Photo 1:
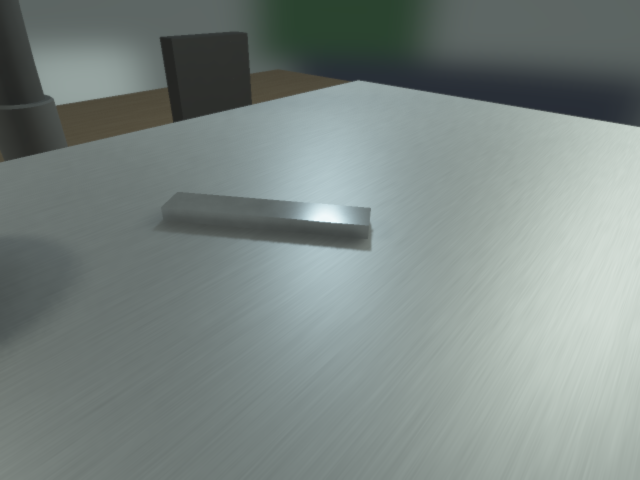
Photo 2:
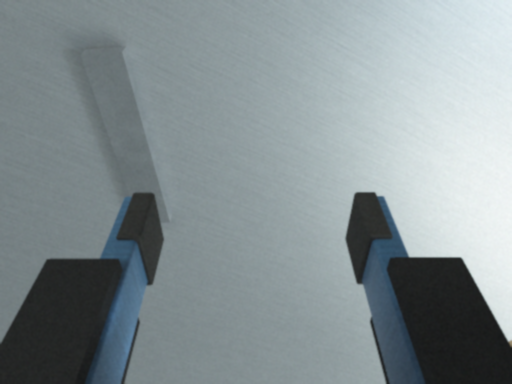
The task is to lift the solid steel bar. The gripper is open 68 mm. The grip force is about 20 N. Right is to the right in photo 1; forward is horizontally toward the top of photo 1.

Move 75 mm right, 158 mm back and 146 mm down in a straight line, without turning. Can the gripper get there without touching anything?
Yes.
